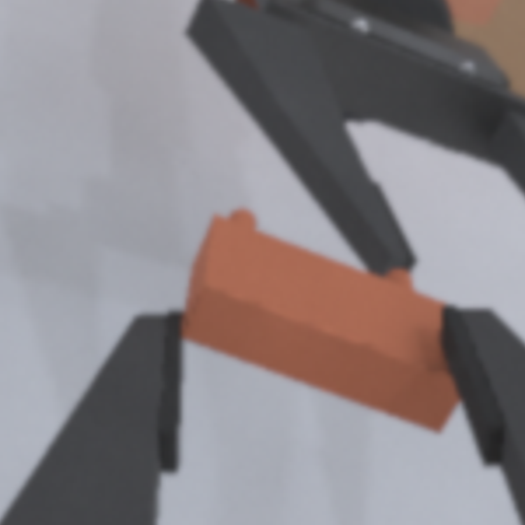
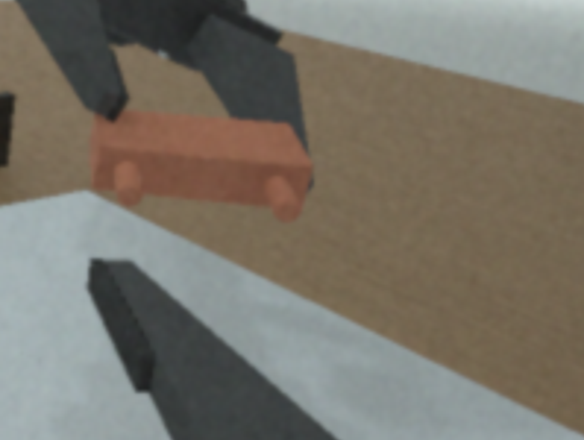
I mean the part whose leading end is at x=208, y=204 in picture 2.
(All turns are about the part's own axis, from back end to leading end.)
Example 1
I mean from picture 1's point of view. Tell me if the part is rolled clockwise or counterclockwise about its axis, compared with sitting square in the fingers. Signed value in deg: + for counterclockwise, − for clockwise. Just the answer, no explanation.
-23
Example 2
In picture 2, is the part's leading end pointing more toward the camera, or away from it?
Toward
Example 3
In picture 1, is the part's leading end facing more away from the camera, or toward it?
Away
